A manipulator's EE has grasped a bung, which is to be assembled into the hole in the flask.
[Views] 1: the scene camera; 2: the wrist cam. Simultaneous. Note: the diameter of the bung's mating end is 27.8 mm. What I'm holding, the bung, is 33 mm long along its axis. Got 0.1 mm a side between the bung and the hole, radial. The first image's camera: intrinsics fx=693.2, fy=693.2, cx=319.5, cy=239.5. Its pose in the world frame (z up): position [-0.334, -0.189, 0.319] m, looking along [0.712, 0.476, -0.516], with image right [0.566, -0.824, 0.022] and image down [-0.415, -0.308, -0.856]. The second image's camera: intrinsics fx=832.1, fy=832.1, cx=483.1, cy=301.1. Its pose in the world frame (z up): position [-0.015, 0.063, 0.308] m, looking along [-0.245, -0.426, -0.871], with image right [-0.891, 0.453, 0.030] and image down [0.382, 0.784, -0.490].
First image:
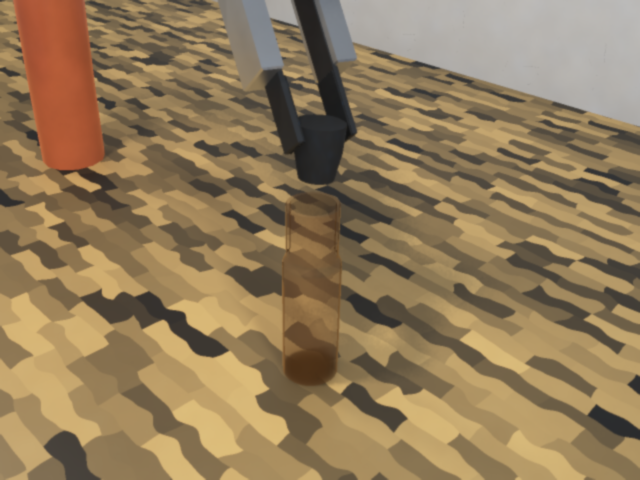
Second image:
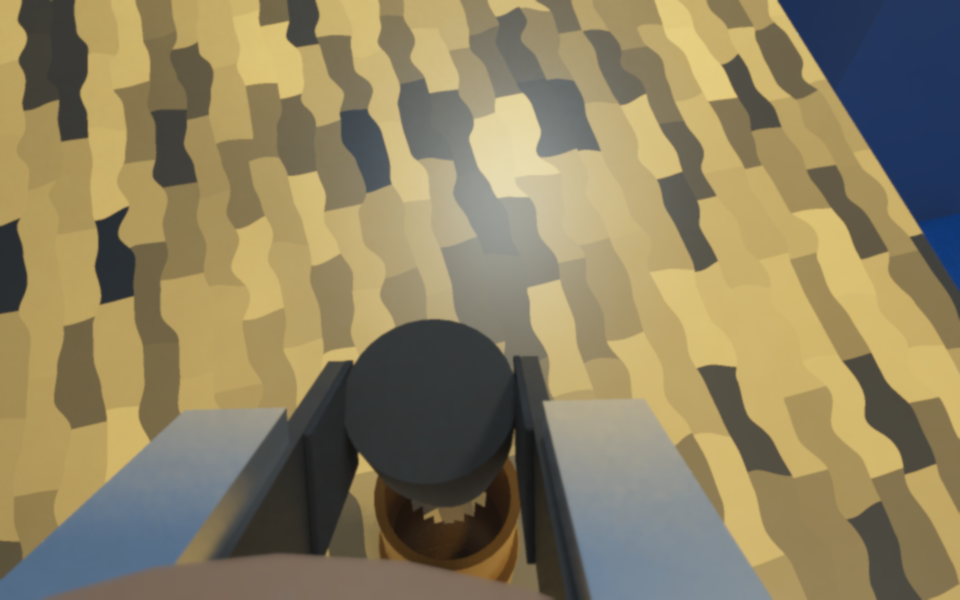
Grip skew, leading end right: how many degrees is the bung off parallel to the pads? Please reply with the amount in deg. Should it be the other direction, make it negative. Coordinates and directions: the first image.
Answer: -2
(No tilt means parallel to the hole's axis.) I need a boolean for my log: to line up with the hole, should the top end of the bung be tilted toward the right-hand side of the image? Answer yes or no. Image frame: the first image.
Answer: no
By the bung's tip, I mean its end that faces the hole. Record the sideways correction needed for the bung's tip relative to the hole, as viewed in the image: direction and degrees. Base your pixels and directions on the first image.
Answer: Right, 3°
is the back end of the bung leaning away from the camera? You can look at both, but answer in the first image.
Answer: yes
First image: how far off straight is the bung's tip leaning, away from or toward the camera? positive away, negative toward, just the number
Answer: -4°
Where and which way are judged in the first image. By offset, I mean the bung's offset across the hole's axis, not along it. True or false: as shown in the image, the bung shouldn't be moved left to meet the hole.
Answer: False
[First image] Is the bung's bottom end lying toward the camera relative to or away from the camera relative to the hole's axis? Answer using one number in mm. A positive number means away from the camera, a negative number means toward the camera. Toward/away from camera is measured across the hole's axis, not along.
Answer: -2.5
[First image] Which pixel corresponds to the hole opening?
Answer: (313, 204)
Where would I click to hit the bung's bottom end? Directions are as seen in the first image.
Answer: (316, 177)
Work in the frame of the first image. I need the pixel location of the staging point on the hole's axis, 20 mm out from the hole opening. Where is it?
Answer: (313, 173)
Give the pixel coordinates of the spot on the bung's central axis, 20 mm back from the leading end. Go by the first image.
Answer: (318, 144)
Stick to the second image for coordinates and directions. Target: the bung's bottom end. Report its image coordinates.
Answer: (447, 455)
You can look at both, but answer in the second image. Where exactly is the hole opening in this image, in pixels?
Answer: (447, 495)
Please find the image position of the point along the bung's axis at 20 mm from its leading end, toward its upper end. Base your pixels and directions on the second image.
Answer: (437, 422)
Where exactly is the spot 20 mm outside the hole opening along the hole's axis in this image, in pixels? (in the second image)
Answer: (446, 466)
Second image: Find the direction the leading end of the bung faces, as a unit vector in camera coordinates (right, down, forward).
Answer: [0.05, 0.46, 0.89]
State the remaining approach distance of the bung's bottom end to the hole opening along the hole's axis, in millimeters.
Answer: 18.6 mm
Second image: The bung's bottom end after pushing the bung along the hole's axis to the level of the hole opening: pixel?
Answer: (447, 482)
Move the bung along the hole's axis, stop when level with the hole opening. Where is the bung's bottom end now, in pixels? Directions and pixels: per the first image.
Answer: (315, 206)
